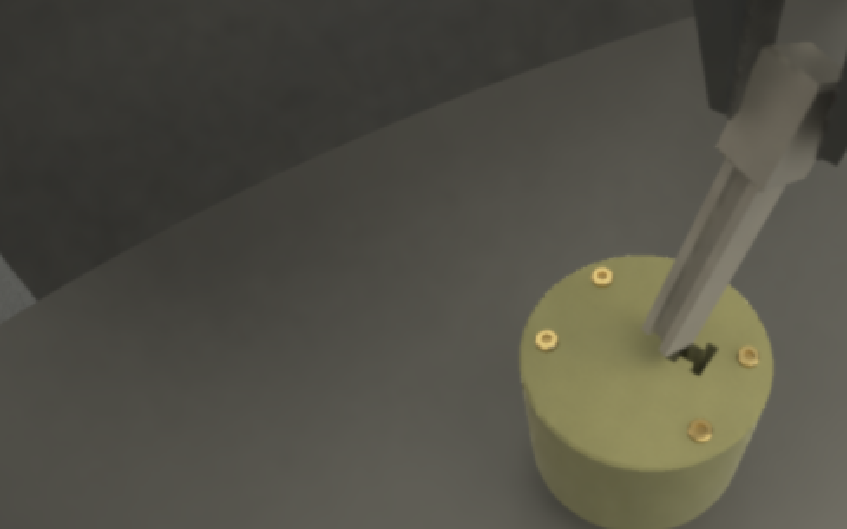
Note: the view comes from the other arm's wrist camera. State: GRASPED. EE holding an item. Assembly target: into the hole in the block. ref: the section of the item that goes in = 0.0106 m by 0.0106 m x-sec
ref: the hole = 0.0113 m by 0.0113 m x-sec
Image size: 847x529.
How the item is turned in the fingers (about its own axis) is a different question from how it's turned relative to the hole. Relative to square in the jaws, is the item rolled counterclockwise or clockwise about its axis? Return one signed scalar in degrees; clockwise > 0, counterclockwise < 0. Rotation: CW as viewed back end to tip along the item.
19
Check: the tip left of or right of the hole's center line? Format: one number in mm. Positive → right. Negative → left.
-7.6
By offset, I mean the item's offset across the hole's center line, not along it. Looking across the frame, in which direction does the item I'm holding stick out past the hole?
To the left.
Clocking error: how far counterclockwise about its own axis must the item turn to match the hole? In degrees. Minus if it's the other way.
20
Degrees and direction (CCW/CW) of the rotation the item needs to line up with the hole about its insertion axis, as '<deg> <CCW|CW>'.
20 CCW
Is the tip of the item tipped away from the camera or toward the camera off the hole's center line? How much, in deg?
6 degrees toward
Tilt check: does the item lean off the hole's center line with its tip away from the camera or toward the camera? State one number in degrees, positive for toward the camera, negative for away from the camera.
6
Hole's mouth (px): [691, 352]
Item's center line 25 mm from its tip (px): [699, 276]
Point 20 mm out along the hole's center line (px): [701, 310]
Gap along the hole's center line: 5.6 mm
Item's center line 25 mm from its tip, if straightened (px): [676, 278]
